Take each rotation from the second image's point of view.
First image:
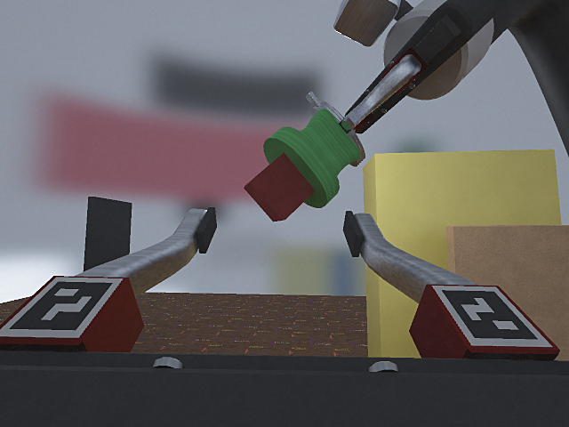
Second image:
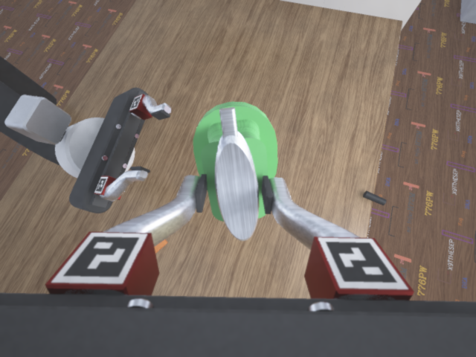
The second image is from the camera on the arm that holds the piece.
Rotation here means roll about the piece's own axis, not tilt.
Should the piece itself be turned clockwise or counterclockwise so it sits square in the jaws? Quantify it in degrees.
clockwise, 7.9°

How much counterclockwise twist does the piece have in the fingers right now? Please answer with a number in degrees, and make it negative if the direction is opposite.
7.9
